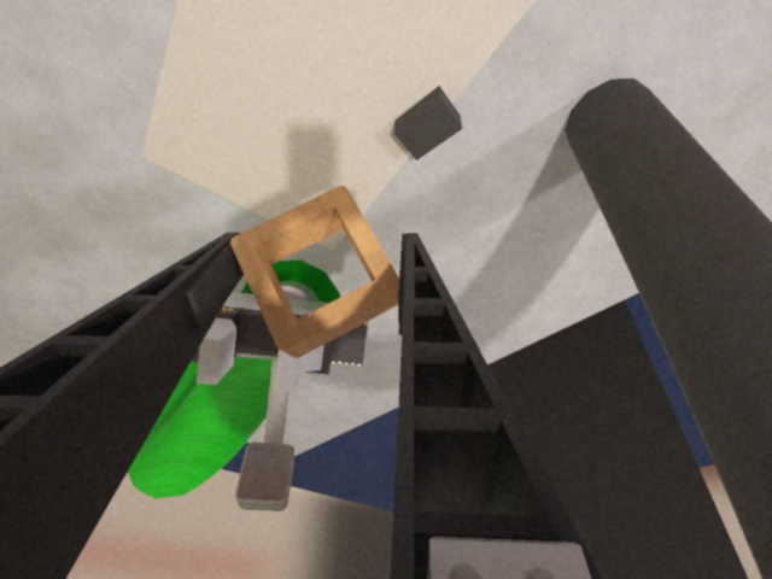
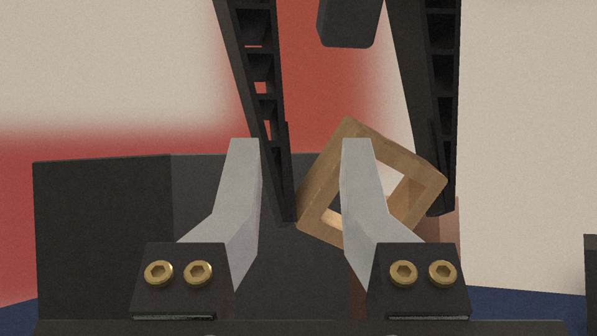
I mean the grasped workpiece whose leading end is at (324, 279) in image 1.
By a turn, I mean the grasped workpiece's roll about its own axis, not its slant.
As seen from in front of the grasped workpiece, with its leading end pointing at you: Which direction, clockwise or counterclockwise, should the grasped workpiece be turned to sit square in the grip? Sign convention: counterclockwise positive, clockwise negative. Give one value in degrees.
30
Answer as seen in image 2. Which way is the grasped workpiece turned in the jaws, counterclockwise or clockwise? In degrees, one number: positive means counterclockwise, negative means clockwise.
-30
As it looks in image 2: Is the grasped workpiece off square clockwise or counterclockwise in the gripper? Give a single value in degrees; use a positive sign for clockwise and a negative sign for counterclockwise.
30
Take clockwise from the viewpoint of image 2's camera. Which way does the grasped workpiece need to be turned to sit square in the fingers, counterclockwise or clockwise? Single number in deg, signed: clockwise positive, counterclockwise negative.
-30
